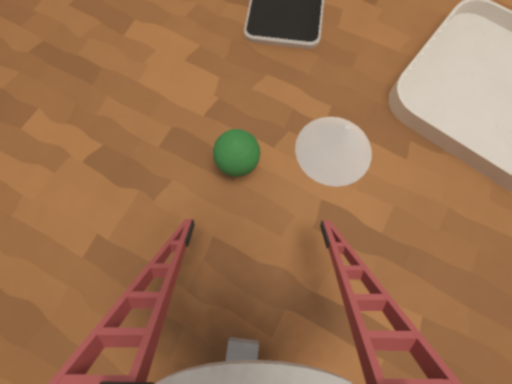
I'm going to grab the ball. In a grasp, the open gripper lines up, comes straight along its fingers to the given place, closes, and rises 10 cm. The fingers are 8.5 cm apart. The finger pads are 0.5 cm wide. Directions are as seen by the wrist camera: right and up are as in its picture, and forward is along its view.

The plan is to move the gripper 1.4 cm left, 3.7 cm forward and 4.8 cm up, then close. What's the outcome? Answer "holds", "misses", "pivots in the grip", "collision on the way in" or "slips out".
holds

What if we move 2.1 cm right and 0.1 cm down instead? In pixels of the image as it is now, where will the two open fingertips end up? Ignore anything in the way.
[226, 222] and [352, 224]

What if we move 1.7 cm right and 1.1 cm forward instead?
[222, 220] and [341, 221]

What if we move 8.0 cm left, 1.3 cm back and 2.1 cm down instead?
[62, 258] and [198, 259]

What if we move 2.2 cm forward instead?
[201, 218] and [313, 219]
